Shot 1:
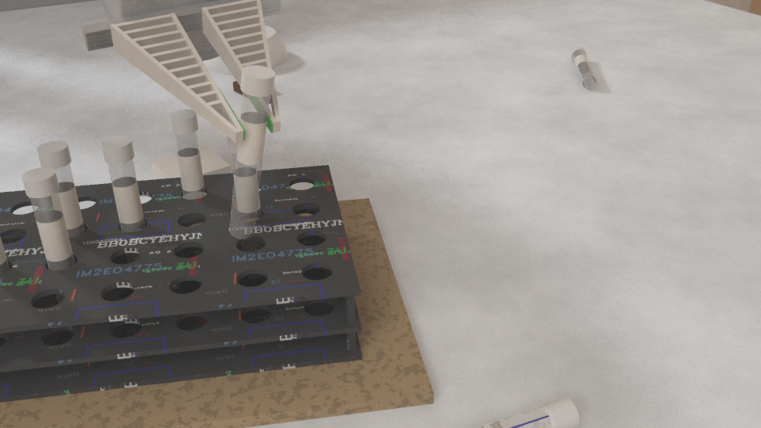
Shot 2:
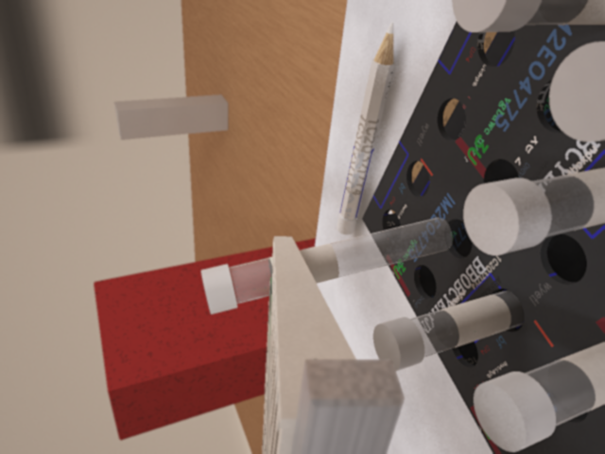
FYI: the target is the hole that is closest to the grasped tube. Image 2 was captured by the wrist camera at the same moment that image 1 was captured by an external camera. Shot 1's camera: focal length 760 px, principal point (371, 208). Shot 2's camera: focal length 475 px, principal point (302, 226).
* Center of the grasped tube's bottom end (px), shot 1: (241, 233)
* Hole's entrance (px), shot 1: (250, 243)
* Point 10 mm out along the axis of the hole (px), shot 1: (248, 223)
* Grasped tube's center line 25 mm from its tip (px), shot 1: (247, 181)
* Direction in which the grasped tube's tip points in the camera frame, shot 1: [-0.18, 0.84, 0.52]
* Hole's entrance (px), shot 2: (457, 238)
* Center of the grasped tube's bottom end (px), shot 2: (444, 233)
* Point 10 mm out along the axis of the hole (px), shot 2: (431, 244)
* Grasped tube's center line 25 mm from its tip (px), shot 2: (367, 252)
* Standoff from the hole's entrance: 6 mm
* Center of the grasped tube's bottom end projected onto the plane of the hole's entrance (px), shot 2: (460, 229)
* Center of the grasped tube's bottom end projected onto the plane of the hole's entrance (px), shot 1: (243, 245)
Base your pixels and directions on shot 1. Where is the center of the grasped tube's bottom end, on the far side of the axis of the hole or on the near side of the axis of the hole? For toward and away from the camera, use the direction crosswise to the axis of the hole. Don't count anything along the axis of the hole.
Near side
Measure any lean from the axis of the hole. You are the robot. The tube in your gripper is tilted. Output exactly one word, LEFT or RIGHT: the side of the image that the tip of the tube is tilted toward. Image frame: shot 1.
LEFT
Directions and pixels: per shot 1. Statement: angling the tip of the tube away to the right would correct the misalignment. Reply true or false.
true
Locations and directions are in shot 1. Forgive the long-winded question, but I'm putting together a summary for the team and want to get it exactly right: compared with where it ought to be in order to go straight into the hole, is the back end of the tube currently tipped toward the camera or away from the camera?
Toward
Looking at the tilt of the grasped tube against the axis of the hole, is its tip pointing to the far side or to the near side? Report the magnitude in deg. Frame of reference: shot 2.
11° to the near side
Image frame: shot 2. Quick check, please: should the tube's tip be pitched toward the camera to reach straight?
No
